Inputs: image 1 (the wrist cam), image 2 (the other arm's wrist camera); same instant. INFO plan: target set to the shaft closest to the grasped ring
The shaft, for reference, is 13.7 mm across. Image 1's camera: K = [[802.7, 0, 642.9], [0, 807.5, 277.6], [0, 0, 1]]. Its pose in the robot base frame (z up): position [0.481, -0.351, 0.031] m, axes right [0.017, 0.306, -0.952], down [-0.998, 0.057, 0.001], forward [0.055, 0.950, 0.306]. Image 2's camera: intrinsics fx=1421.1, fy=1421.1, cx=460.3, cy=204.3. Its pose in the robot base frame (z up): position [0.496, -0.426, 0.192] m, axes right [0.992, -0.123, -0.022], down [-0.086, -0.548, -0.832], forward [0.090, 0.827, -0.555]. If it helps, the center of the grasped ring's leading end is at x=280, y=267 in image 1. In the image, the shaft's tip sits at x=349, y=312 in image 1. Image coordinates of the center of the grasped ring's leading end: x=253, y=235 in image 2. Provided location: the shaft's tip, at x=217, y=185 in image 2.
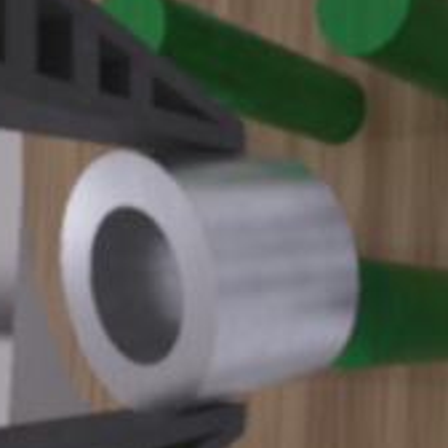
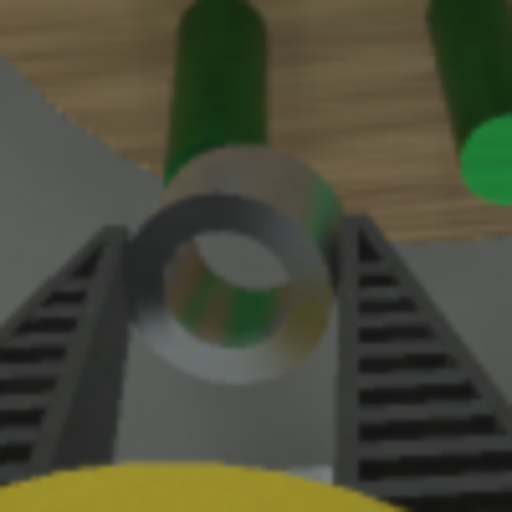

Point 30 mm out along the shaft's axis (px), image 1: x=116, y=306
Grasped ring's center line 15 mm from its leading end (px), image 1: x=135, y=286
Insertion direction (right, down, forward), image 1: [0.31, 0.06, 0.95]
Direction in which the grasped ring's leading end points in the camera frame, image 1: [0.48, -0.12, 0.87]
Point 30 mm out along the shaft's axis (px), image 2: x=211, y=331
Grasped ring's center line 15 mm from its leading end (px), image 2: x=227, y=290
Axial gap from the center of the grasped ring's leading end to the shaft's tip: 11.7 mm
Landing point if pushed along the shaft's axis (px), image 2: x=253, y=183
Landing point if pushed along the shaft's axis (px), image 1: x=352, y=274
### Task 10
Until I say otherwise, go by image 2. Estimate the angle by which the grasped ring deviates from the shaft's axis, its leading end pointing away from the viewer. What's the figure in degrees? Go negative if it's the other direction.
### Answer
10
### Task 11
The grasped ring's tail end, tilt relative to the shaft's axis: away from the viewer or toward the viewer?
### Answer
Toward
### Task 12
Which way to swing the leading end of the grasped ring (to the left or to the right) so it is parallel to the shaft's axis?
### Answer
Left
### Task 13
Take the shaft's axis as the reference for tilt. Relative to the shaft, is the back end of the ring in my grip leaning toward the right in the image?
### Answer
No
